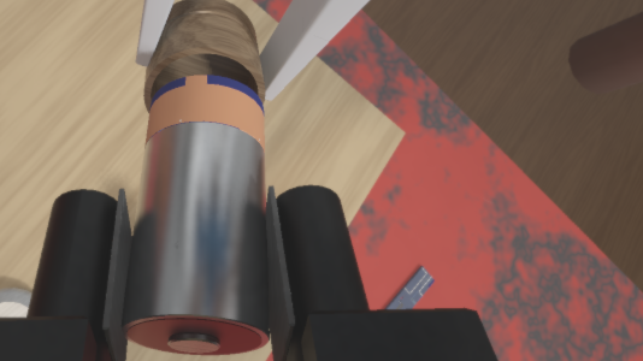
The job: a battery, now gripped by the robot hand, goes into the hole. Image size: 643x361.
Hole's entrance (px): [204, 97]
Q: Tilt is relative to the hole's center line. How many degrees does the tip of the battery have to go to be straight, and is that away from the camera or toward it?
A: 11°, away from the camera
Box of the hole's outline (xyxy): [150, 53, 258, 136]
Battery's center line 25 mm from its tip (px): [201, 209]
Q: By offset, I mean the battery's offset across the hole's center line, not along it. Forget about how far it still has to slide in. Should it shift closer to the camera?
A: No
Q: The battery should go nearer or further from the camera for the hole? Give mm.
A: Further, 4 mm.
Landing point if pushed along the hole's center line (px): [206, 86]
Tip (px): [207, 111]
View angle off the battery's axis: 52 degrees
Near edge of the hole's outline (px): [202, 53]
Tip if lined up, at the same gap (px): [205, 122]
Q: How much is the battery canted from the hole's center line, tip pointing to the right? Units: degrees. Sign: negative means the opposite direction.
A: 4
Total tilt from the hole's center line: 11 degrees
